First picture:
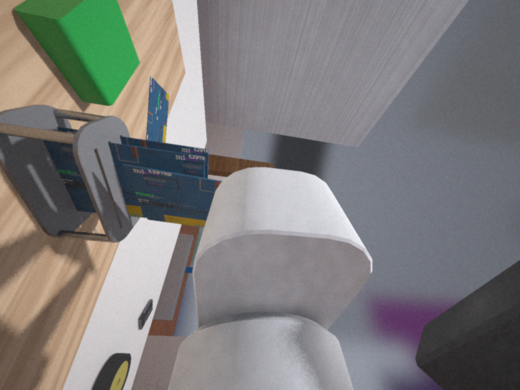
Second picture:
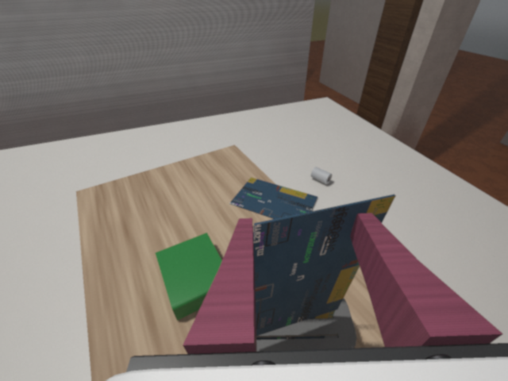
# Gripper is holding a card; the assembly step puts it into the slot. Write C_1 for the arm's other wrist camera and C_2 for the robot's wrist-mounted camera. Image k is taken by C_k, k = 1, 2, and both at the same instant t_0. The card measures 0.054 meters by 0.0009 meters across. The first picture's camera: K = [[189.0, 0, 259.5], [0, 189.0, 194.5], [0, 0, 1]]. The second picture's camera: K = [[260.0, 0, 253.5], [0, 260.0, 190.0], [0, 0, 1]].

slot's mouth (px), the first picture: (110, 193)
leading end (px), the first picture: (137, 196)
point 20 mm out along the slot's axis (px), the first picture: (146, 198)
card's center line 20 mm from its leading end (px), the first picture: (171, 201)
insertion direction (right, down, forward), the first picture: [-0.99, -0.12, -0.12]
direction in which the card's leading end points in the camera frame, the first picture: [-0.97, -0.16, -0.15]
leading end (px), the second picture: (294, 322)
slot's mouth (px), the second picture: (290, 337)
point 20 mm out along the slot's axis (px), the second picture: (293, 321)
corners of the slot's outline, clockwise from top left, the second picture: (242, 336), (337, 333), (338, 338), (242, 340)
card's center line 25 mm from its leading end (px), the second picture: (301, 299)
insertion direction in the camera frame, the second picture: [0.01, 0.77, 0.64]
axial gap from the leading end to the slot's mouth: 14 mm
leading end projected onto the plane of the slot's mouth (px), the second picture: (292, 333)
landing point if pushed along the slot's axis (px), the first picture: (113, 193)
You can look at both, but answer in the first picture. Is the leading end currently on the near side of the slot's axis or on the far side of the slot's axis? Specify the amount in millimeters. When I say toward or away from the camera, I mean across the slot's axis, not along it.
2 mm to the far side
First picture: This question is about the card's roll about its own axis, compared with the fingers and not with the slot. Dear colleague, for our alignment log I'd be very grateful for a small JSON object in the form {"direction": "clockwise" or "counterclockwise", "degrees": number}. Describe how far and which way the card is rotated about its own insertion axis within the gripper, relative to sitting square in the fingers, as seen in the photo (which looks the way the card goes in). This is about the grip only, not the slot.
{"direction": "counterclockwise", "degrees": 17}
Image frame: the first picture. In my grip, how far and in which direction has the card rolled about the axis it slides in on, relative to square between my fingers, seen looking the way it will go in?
17° counterclockwise
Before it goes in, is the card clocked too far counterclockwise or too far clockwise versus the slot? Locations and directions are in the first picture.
counterclockwise
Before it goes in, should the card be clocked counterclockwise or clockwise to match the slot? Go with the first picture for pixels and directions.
clockwise
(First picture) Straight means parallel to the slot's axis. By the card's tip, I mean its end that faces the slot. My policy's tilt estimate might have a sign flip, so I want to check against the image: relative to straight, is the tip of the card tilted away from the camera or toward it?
The tip is tilted toward the camera.
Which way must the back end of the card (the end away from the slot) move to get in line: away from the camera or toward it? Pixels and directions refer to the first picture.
Toward it
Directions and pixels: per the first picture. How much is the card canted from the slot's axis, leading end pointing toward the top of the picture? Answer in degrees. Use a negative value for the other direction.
+2
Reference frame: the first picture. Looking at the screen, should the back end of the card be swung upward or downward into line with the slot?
upward
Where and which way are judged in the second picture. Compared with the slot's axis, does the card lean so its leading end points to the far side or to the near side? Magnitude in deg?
1° to the near side
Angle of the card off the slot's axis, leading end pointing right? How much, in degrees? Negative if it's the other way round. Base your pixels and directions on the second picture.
-3
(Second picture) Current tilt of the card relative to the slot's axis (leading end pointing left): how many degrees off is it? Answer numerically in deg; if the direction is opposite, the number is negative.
+3
